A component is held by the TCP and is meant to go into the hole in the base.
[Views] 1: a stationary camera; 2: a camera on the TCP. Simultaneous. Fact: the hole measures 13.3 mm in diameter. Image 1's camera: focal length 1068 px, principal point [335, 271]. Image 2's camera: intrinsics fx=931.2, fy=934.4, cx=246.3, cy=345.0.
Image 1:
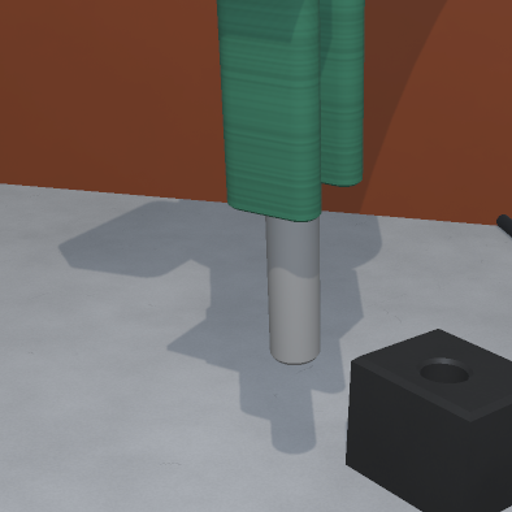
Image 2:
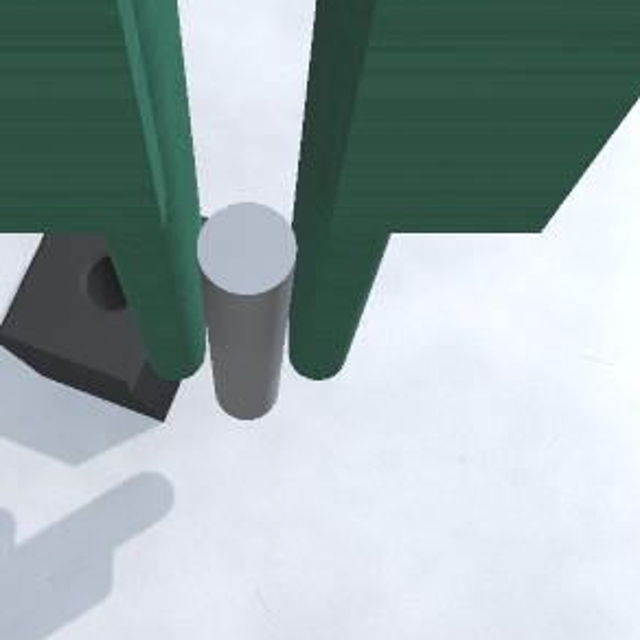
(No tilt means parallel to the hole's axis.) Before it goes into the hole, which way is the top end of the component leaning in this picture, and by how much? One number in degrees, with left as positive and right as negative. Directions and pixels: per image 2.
-7°
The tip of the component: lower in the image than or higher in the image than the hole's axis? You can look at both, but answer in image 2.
Lower
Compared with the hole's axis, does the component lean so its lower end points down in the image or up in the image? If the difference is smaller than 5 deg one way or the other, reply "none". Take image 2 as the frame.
none
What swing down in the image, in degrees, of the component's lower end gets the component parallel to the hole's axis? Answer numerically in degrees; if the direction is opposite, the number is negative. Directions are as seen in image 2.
-1
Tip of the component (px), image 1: [295, 353]
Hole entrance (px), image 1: [444, 370]
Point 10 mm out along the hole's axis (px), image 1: [447, 336]
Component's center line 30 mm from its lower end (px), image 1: [293, 246]
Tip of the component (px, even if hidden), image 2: [246, 390]
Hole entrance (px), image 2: [113, 280]
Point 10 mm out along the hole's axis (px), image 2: [100, 264]
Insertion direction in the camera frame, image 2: [0.13, 0.28, 0.95]
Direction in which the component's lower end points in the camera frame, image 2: [0.00, 0.30, 0.96]
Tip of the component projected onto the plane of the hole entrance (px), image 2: [253, 402]
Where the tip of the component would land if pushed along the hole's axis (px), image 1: [294, 391]
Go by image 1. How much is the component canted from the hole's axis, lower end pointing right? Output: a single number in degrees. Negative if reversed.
2
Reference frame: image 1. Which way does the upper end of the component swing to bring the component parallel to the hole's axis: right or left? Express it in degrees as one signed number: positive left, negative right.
-2
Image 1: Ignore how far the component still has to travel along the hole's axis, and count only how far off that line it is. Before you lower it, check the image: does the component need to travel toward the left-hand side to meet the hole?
No
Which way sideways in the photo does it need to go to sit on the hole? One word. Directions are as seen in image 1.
right
